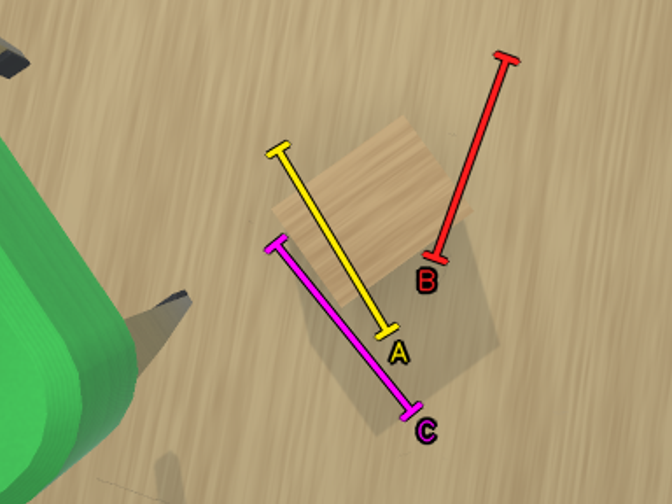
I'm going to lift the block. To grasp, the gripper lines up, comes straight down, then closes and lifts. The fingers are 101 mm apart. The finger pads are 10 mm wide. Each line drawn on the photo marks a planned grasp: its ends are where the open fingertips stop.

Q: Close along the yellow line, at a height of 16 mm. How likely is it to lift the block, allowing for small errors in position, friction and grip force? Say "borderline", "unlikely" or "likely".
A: likely
